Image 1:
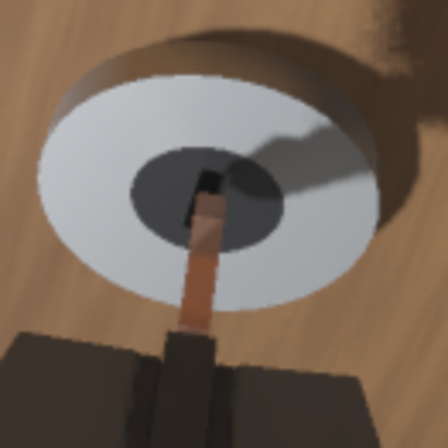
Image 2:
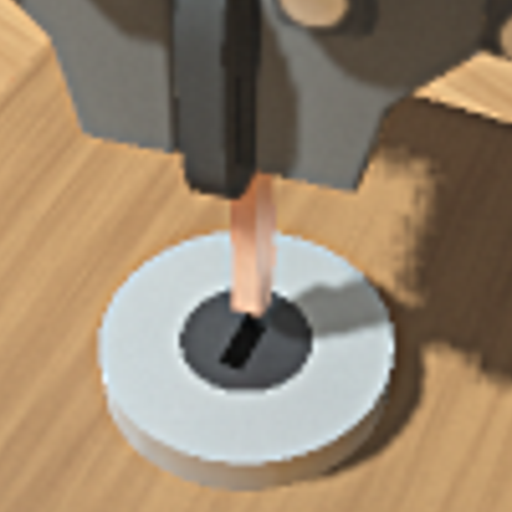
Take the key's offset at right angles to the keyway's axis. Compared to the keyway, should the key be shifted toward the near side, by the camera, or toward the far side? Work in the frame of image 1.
Toward the far side, 3 mm.
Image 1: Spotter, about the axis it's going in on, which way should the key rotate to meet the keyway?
Clockwise
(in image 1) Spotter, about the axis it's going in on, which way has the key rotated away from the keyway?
Counterclockwise
